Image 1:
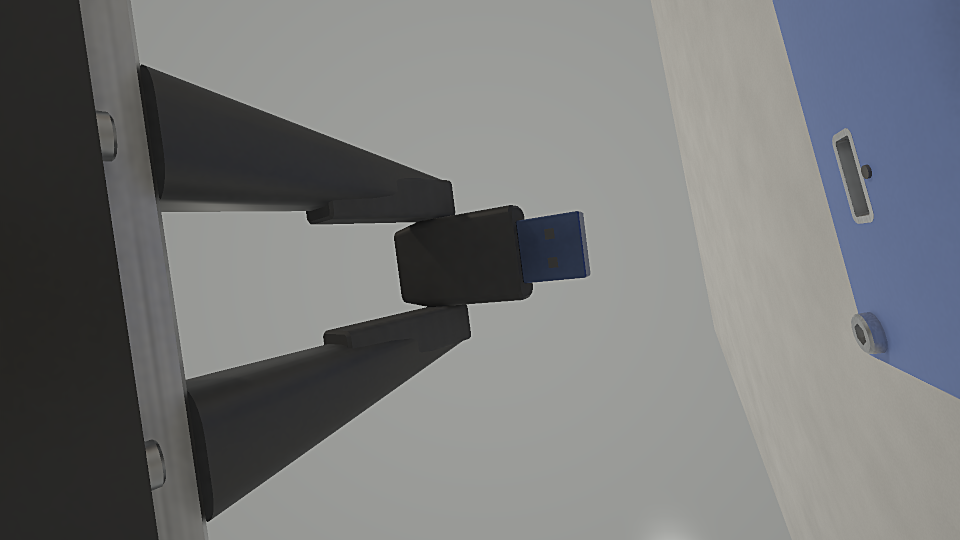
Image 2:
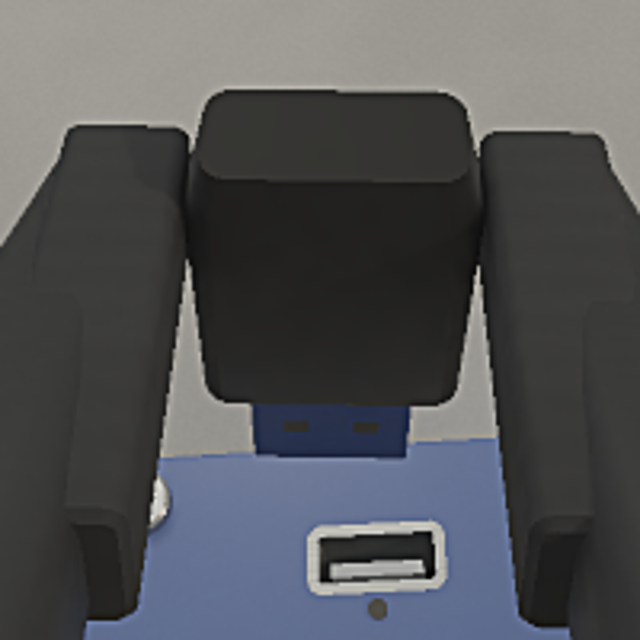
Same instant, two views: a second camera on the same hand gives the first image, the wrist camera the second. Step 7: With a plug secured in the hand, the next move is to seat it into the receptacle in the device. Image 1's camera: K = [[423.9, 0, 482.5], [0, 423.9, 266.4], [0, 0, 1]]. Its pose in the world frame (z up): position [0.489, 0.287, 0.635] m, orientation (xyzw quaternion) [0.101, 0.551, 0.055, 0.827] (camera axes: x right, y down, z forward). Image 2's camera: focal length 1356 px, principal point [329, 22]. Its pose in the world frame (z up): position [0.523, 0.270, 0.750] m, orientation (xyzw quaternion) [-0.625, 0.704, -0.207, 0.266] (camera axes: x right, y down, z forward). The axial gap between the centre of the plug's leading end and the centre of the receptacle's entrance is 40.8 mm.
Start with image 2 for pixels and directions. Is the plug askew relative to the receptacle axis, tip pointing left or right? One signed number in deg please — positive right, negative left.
-7.5
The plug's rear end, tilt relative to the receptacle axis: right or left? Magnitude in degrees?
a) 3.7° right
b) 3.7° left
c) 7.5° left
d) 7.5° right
d
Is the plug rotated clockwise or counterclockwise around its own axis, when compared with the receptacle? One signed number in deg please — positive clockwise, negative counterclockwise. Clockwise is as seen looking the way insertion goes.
+1.6
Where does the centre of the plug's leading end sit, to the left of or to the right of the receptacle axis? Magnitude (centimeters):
0.09 cm left
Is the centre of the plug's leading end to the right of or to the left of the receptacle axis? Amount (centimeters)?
0.09 cm left
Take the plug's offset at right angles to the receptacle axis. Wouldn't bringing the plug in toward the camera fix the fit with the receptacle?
No
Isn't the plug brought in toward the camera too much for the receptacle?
Yes
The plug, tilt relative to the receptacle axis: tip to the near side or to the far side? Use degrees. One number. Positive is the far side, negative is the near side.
-1.0
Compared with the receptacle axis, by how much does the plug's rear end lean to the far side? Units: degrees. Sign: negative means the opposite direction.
+1.0
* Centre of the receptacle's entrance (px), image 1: [852, 177]
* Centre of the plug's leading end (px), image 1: [584, 243]
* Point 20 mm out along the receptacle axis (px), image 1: [708, 213]
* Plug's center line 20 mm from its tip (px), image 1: [485, 256]
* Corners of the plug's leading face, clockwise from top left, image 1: [578, 210], [583, 211], [591, 275], [586, 277]
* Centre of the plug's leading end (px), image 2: [330, 431]
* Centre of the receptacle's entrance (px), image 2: [376, 557]
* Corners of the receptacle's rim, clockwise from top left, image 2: [317, 537], [433, 531], [436, 578], [318, 584]
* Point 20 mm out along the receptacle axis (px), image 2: [357, 489]
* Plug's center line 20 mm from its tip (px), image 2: [332, 303]
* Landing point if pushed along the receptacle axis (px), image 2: [375, 586]
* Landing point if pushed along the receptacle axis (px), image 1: [861, 174]
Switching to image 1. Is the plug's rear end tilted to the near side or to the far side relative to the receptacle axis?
Far side
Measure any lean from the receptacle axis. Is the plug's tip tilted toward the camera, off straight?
Yes.
